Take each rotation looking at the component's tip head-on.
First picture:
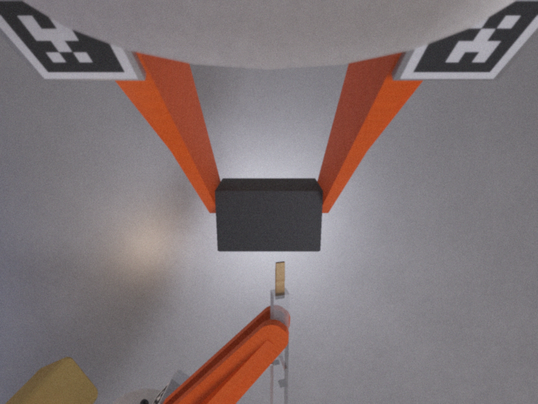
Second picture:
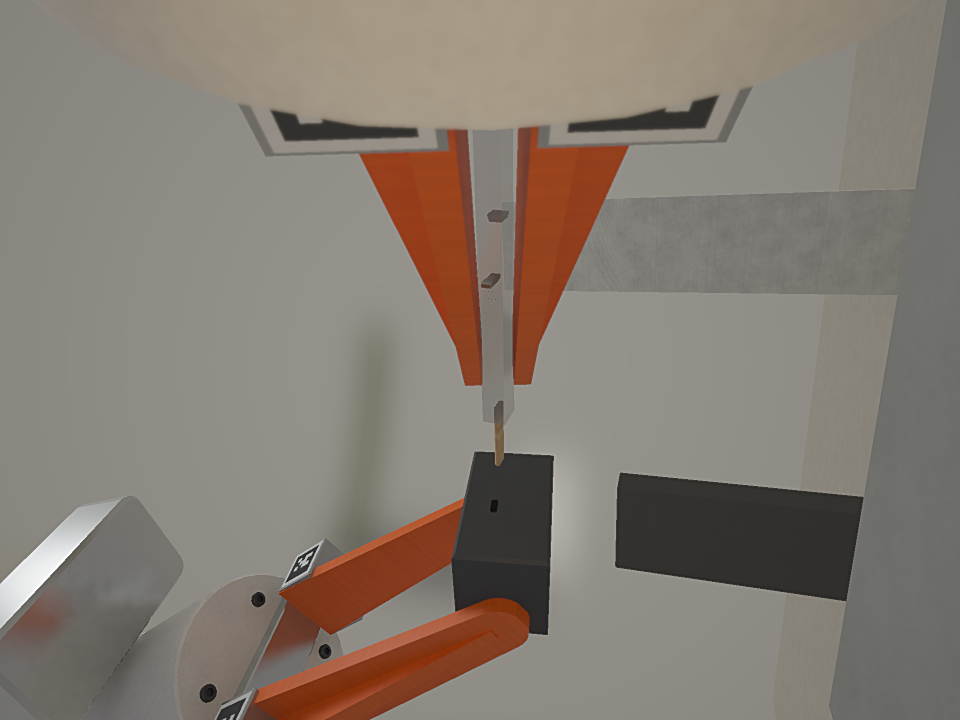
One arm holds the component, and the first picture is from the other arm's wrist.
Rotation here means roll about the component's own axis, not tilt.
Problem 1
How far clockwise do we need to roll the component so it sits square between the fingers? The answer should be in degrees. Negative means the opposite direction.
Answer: 21.0
